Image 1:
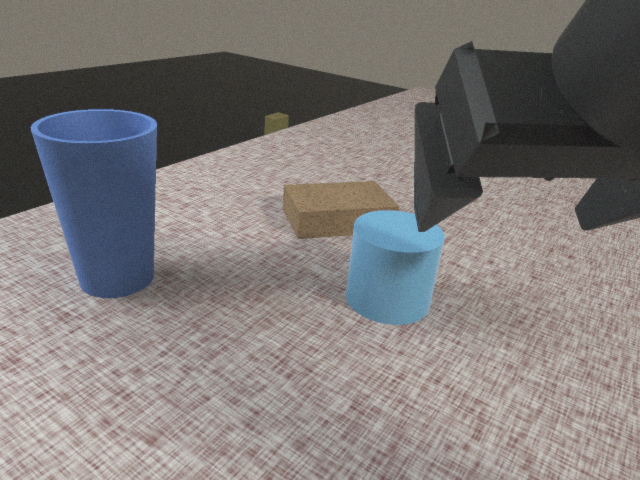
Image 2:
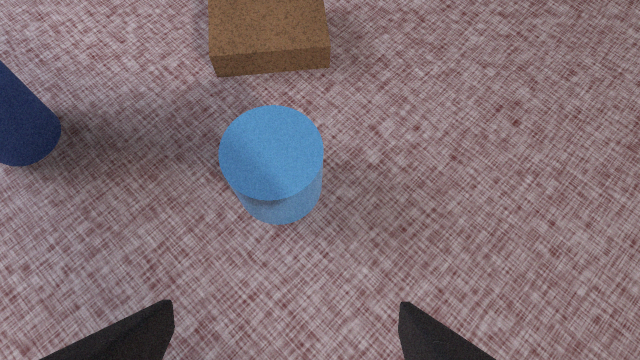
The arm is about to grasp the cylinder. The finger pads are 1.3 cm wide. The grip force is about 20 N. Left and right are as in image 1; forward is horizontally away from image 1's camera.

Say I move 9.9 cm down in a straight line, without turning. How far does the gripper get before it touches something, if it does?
All the way
